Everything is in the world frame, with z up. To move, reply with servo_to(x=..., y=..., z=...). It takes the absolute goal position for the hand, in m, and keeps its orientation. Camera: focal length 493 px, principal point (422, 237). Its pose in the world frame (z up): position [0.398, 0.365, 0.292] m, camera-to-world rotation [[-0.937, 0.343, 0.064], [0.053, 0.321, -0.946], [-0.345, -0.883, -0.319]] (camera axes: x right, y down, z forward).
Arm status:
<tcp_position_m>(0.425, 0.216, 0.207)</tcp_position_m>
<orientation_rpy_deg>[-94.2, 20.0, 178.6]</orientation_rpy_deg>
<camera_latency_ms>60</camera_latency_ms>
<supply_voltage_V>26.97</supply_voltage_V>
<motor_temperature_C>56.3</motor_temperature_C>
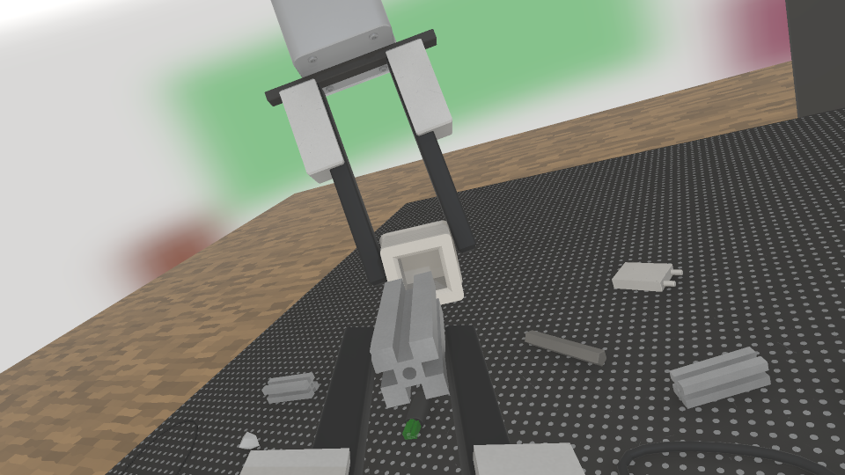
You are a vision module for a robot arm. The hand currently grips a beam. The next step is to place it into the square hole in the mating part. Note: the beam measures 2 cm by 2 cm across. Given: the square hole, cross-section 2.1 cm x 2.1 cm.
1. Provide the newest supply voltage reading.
26.97 V
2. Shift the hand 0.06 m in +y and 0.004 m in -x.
servo_to(x=0.421, y=0.276, z=0.207)
